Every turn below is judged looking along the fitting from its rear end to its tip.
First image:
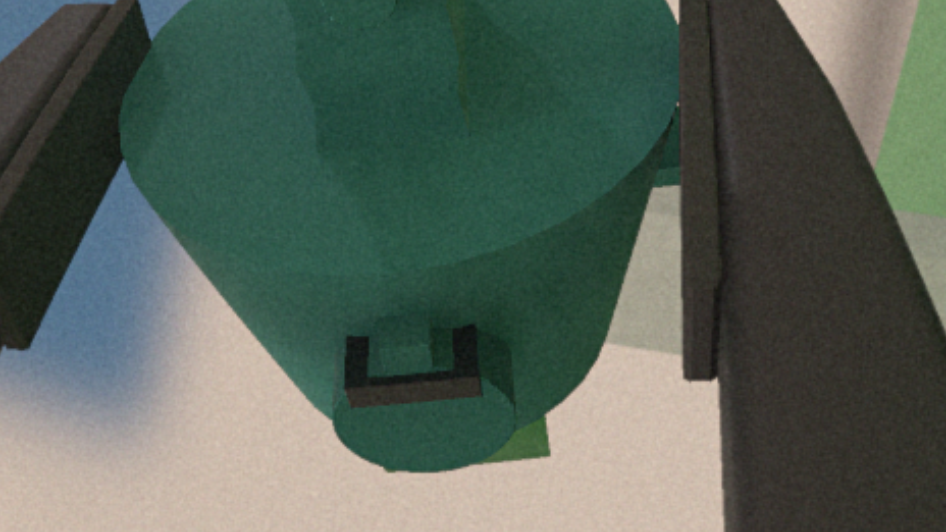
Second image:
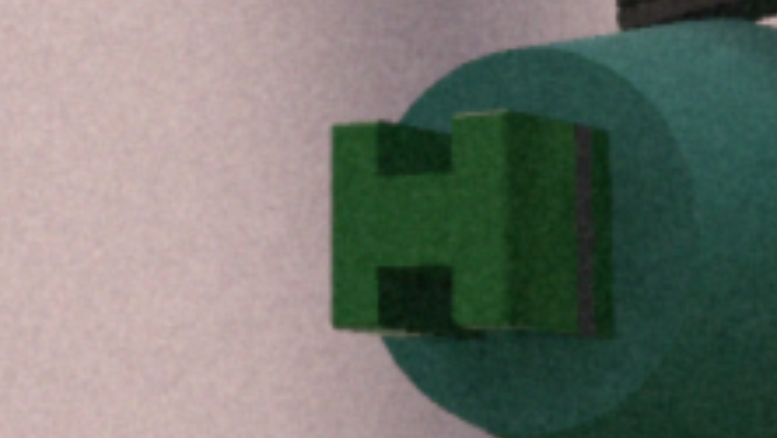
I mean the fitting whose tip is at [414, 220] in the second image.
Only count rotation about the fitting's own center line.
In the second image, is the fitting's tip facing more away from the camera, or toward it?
Toward

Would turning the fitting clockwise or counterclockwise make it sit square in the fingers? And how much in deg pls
9.4° clockwise

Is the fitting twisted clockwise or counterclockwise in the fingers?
Counterclockwise
